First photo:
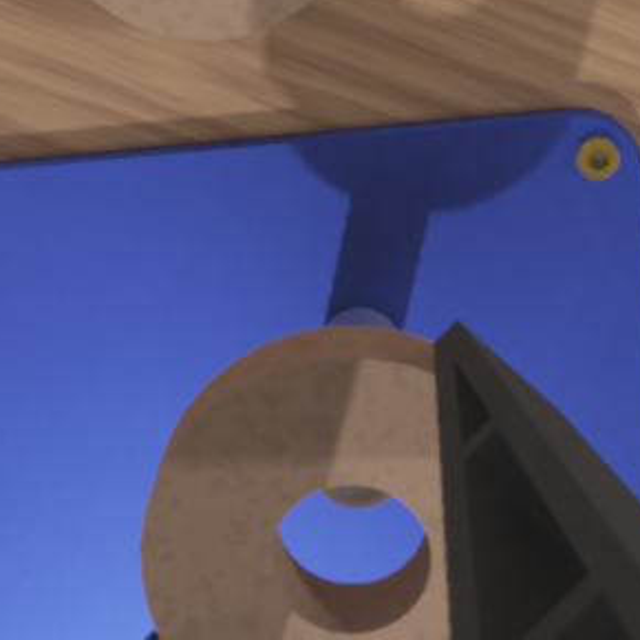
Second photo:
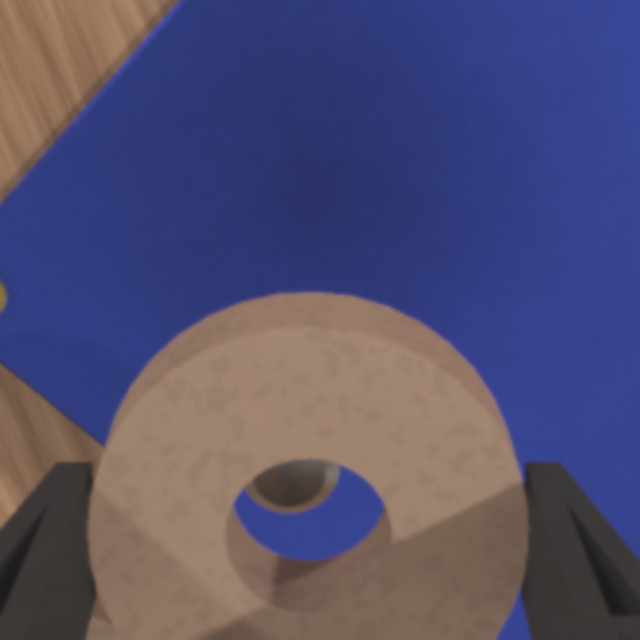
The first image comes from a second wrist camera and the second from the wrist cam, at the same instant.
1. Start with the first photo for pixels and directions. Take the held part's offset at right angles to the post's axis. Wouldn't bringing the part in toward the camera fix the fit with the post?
Yes
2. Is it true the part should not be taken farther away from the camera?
Yes
